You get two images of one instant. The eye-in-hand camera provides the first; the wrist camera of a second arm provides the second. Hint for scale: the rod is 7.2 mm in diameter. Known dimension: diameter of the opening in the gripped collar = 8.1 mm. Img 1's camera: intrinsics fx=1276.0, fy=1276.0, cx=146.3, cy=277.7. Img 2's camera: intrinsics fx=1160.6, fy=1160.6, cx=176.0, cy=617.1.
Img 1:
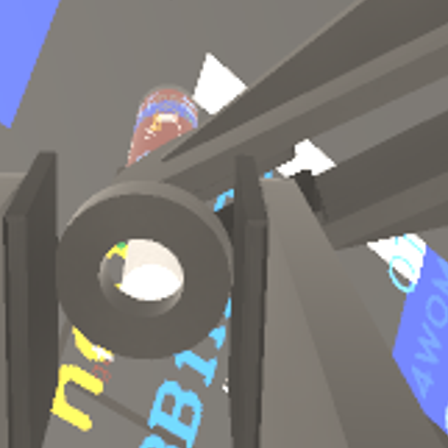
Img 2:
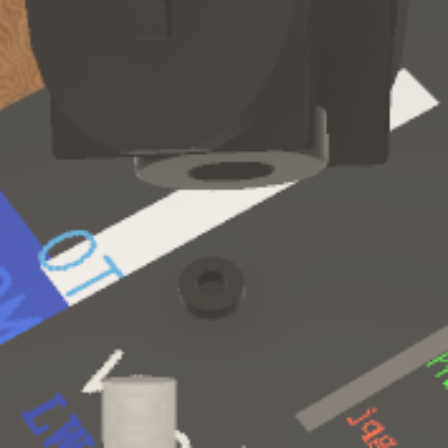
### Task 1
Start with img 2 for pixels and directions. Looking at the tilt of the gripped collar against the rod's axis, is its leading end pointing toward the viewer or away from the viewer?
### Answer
Toward
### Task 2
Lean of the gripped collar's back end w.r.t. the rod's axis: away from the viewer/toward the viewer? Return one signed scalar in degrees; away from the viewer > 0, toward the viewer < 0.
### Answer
+8
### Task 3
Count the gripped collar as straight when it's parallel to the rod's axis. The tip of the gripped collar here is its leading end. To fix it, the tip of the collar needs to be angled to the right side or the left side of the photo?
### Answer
It needs to be angled to the left side.
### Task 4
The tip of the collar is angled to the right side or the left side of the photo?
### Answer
It is angled to the right side.
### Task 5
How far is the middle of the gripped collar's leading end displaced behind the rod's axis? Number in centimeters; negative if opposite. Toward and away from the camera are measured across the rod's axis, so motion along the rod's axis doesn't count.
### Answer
-0.44
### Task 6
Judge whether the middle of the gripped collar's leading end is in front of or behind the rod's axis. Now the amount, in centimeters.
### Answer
In front, 0.44 cm
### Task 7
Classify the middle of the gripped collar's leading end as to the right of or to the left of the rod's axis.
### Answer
Right
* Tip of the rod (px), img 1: (151, 295)
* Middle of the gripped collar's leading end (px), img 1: (147, 262)
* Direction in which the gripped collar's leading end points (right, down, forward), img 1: [0.14, -0.39, 0.91]
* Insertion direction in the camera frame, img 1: [0.03, -0.30, 0.95]
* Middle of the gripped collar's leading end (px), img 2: (231, 171)
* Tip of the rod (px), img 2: (138, 380)
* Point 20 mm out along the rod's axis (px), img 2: (136, 160)
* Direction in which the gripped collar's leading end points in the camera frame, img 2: [0.04, 0.99, 0.16]
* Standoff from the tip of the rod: 1.88 cm
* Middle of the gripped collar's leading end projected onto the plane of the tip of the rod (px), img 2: (228, 385)
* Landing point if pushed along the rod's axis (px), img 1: (152, 213)
